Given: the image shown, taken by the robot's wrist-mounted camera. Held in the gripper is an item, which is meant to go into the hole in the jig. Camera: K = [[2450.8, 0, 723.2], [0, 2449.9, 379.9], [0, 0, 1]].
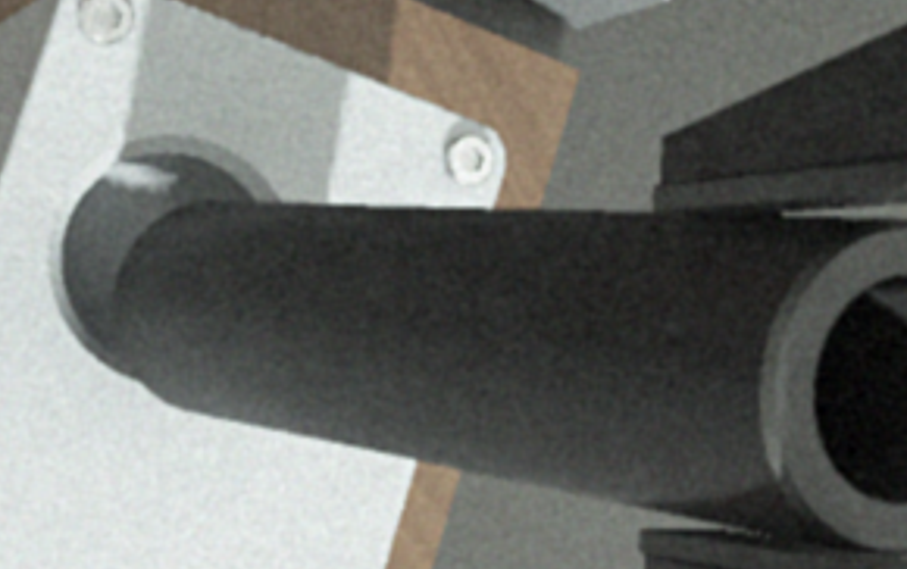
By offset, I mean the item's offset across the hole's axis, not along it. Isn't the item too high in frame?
No
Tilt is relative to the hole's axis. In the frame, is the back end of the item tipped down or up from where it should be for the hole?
down
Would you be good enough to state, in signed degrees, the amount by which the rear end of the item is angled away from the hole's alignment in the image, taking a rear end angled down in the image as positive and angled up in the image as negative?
+5°
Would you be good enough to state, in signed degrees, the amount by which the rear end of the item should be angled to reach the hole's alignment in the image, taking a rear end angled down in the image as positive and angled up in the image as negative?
-5°
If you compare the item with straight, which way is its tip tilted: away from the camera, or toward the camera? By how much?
Toward the camera, 5 degrees
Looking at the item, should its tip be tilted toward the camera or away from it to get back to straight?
away
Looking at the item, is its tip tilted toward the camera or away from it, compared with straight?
toward
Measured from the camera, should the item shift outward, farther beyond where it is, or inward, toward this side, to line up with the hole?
Inward
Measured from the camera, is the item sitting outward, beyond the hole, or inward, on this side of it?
Outward
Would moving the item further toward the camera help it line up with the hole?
Yes
